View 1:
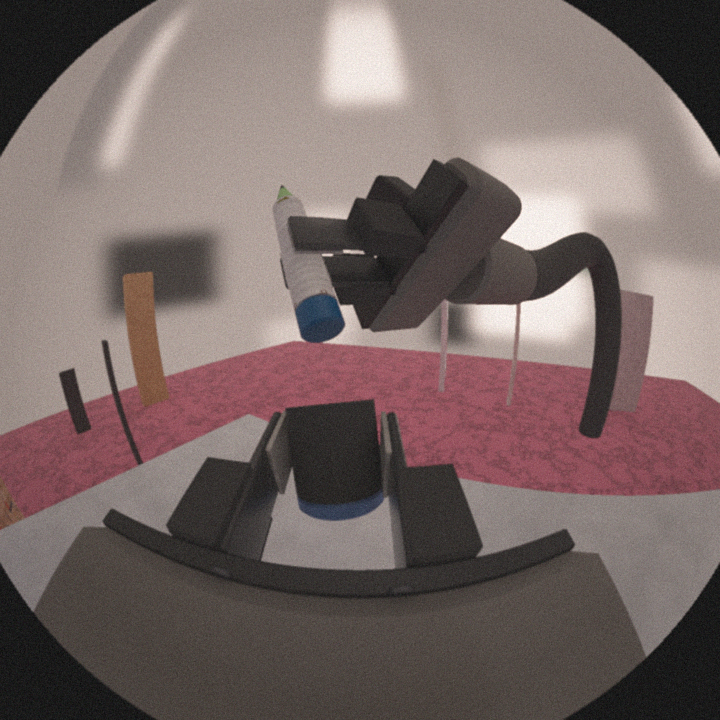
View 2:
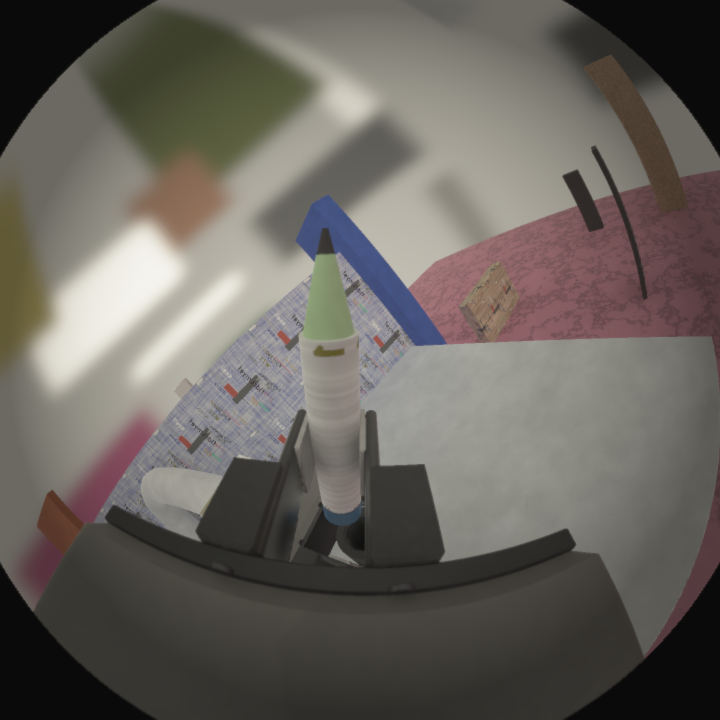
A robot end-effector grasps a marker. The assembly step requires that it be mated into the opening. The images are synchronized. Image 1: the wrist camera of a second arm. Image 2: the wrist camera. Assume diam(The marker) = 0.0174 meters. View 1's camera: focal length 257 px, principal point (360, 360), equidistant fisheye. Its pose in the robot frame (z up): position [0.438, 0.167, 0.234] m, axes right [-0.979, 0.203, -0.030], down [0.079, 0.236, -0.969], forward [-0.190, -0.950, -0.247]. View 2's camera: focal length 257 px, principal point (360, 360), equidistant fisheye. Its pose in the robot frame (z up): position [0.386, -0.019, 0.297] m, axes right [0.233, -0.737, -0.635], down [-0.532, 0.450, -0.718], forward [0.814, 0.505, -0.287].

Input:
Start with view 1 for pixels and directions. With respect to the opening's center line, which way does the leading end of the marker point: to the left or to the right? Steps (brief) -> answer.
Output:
Leading end at (323, 332)
50 mm back along its center line: (298, 245)
If it were straight, that would be at (317, 224)
The difference has a component of 21.1 px to the left
At about 2.18 px/mm, that's 21.1 / 2.18 = 9.7 mm
Its back end leans asin(9.7 / 50) = 11° that way, so its leading end points to the right
Final answer: Right
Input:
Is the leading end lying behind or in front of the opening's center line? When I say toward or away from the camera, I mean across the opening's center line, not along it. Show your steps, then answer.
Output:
View 1: leading end at (323, 332), opening at (329, 403)
View 2: leading end at (342, 511), opening at (364, 532)
Let g be the gap along the axis, d the offset away from view 1's camera, and s the offset to the right in view 1
s ≈ 0.2 mm
In view 1 it looks 26.1 mm out along the axis: 1.0 g + 0.02 d = 26.1
In view 2 it looks 14.2 mm out along the axis: 0.47 g - 0.69 d - 0.55 s = 14.2
Solving: g = 26.2 mm, d = -2.9 mm
Final answer: In front
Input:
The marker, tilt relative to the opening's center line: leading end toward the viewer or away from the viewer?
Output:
Toward
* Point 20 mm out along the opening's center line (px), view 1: (324, 350)
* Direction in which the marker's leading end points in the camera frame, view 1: [0.32, 0.88, -0.34]
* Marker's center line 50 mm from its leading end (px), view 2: (335, 431)
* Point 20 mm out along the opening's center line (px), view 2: (352, 517)
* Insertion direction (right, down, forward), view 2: [0.30, 0.84, 0.46]
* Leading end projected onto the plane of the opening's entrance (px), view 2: (359, 531)
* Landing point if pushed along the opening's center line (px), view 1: (330, 403)
